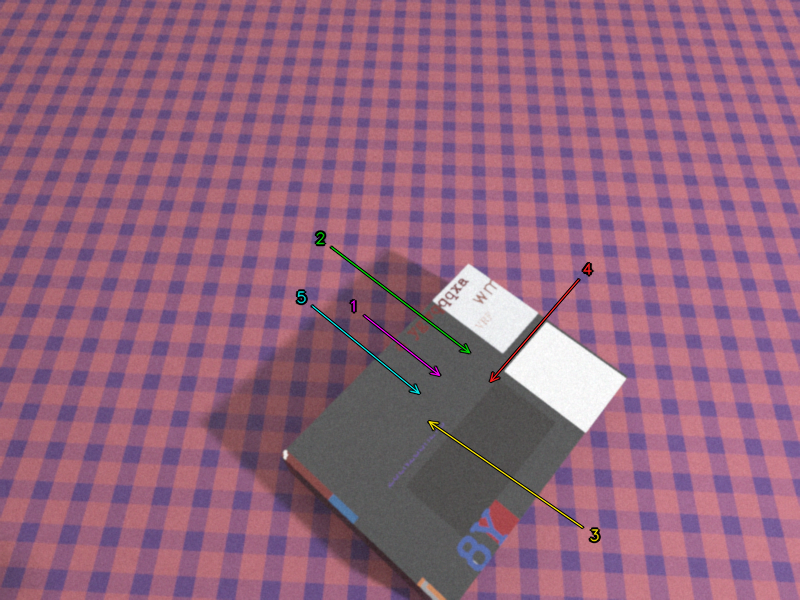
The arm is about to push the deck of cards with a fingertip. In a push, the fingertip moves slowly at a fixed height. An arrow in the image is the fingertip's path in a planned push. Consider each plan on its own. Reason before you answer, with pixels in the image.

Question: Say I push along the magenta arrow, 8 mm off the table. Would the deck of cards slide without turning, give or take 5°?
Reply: Center of mass: (457, 423)
Path: (364, 315) to (439, 375)
Looking along the push, its line passes 10 mm left of the center of mass.
Pushing on the left turns it clockwise.
Answer: No

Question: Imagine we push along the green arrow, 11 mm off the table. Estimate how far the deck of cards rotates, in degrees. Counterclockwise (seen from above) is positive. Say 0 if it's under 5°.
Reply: Center of mass: (457, 423)
Path: (331, 247) to (469, 352)
Looking along the push, its line passes 23 mm left of the center of mass.
Pushing on the left turns it clockwise.
Answer: -22
